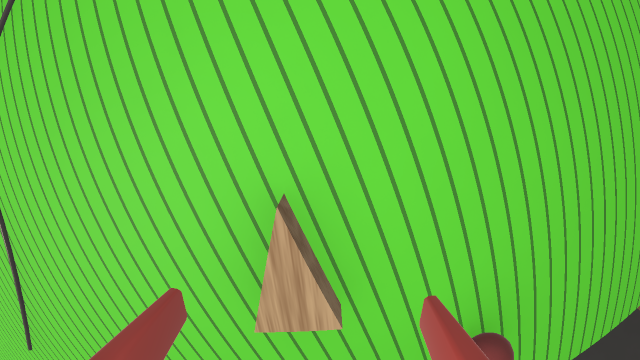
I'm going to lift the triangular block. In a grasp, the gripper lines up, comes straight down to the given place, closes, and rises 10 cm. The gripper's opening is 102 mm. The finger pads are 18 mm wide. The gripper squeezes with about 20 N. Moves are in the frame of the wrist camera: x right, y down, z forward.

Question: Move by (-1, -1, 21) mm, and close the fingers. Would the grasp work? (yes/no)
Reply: yes

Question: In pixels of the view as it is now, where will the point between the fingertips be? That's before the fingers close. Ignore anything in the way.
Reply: (299, 293)

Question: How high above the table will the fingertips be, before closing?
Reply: 16 mm
